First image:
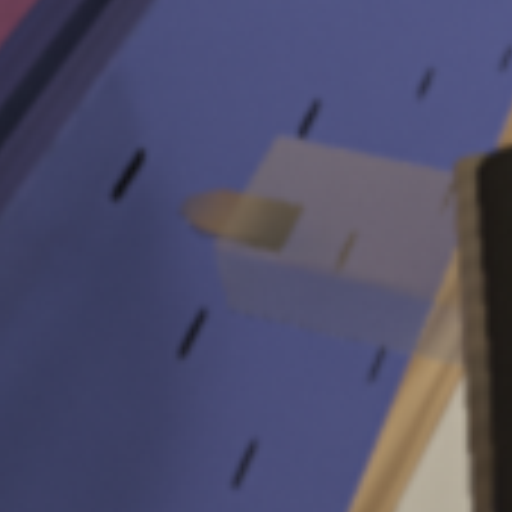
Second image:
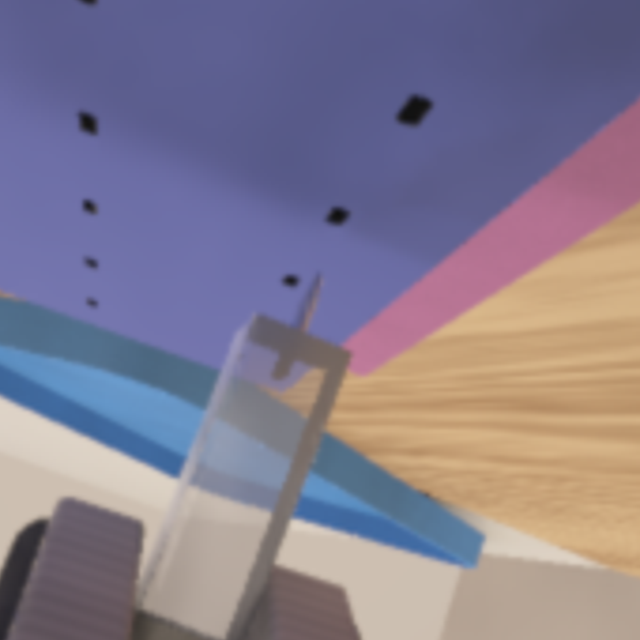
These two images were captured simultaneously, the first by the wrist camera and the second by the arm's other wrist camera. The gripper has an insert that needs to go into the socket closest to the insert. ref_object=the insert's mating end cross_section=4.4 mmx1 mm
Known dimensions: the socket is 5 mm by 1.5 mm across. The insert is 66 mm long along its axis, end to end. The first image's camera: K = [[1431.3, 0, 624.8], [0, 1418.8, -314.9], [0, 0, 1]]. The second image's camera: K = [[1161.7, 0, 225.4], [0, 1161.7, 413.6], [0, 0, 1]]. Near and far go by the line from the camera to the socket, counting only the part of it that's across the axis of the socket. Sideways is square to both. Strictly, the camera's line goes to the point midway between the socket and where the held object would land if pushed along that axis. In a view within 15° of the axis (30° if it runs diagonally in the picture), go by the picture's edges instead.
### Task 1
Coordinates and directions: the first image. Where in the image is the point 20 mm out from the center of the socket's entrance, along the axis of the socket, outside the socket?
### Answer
(349, 219)
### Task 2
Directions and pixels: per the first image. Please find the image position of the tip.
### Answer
(183, 204)
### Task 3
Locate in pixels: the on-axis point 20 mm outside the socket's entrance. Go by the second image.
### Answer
(264, 428)
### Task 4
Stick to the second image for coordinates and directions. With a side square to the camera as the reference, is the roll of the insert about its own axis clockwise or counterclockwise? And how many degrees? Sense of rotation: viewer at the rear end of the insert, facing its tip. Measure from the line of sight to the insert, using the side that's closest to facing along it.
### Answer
Hard to tell from this view: somewhere between 29° clockwise and 6° counterclockwise. I'd look again from closer, or from another side.
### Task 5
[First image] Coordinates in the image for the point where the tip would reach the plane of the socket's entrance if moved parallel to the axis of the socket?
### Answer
(119, 191)
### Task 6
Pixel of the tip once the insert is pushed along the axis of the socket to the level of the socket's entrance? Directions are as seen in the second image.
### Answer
(340, 211)
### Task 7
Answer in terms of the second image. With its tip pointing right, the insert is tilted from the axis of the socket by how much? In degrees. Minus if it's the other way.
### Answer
2
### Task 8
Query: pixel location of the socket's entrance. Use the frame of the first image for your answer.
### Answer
(129, 175)
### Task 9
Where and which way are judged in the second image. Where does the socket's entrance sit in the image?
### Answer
(337, 216)
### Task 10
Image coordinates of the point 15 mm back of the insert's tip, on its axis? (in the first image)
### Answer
(353, 243)
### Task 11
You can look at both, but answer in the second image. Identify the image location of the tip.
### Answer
(318, 274)
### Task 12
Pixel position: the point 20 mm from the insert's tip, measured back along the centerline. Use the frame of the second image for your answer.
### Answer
(235, 490)
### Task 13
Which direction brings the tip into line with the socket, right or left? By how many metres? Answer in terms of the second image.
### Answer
0.000 m
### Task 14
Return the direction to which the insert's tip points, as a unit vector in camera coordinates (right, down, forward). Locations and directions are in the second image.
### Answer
[0.36, -0.92, 0.15]
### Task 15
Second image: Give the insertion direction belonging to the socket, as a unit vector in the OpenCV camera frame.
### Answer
[0.33, -0.93, 0.14]
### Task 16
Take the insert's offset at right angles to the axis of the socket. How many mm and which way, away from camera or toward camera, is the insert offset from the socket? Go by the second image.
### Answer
2 mm toward the camera.
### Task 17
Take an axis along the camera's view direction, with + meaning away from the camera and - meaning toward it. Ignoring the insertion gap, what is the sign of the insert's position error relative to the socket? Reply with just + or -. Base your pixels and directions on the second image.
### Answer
-
